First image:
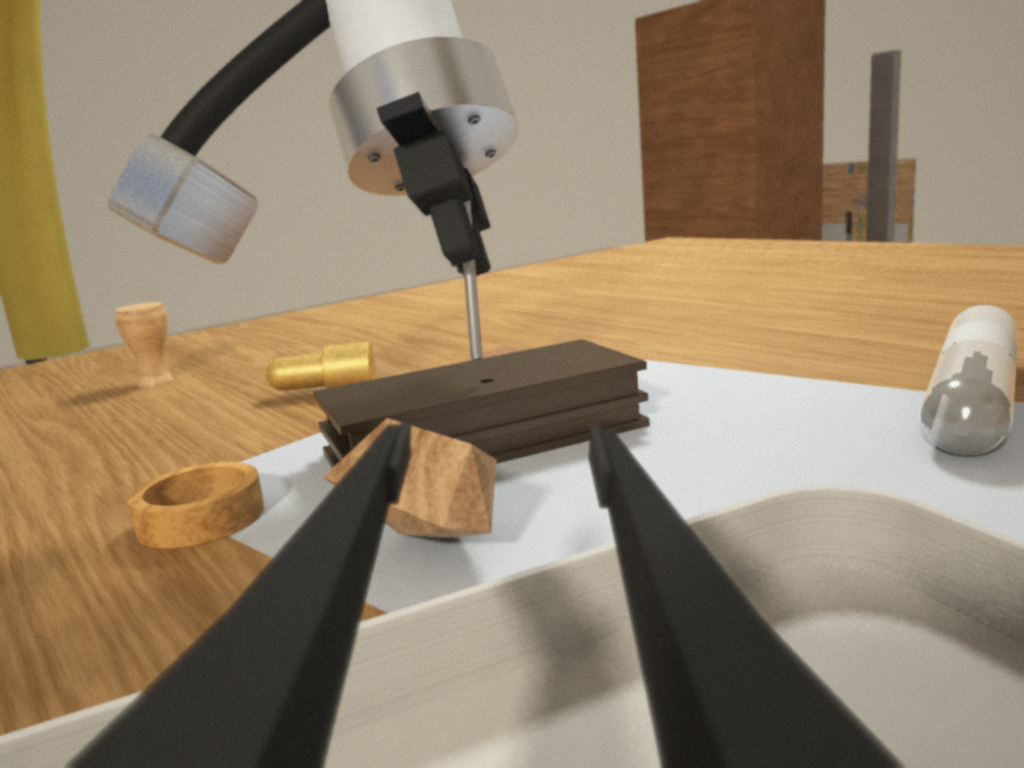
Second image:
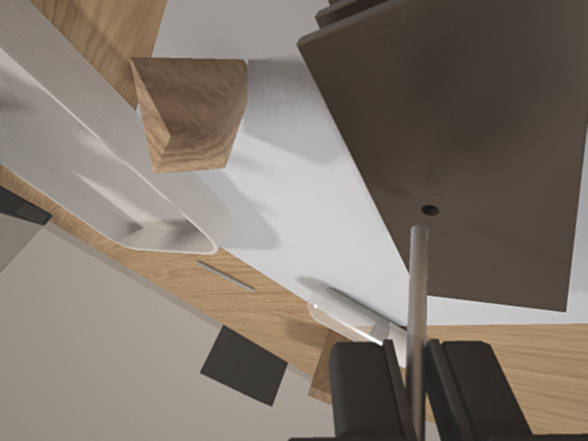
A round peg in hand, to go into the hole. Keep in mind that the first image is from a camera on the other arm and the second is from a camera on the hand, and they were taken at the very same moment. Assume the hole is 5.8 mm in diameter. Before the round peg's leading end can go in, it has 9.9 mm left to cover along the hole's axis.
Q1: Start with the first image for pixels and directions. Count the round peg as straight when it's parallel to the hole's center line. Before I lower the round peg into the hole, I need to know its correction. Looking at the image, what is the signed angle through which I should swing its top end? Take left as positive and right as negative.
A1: 2°
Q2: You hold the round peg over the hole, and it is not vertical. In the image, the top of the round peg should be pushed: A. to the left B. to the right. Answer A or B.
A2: A
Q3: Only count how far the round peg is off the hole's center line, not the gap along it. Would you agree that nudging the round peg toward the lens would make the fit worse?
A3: Yes
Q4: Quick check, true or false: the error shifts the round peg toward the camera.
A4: True
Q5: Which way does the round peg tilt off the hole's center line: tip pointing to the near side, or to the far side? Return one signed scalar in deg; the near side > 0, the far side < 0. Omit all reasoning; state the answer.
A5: 8
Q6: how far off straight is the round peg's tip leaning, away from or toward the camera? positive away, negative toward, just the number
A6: -8°
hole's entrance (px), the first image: (486, 380)
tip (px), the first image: (476, 359)
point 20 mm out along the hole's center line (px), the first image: (481, 333)
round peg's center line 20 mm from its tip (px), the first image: (472, 310)
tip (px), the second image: (419, 227)
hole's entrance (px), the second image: (430, 210)
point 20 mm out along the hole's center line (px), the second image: (420, 261)
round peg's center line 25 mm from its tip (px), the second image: (417, 302)
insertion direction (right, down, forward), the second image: [0.36, -0.79, 0.50]
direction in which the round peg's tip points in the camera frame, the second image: [0.22, -0.82, 0.52]
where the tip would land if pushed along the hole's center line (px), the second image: (424, 203)
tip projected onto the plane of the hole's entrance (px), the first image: (479, 383)
